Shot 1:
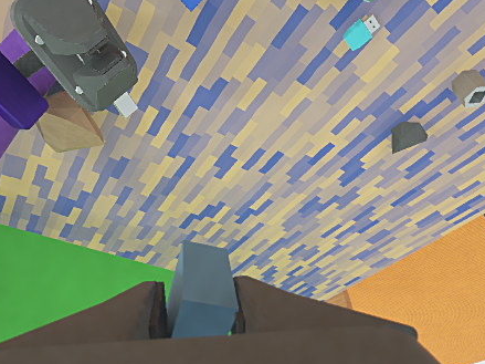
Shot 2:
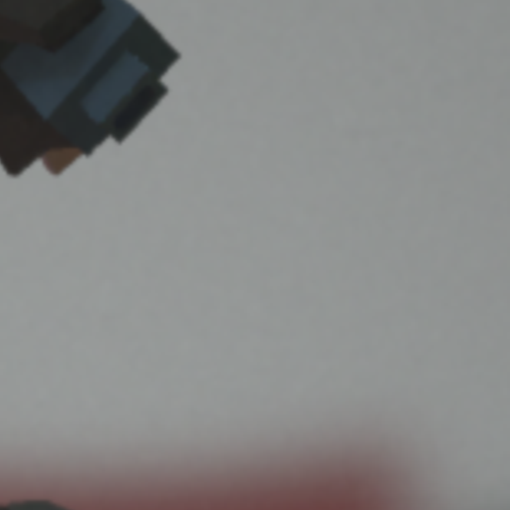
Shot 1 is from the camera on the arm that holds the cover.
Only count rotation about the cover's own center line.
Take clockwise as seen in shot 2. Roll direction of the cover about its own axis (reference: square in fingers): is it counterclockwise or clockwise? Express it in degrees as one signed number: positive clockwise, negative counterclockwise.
-16.6
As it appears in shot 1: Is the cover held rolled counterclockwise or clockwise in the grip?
Clockwise
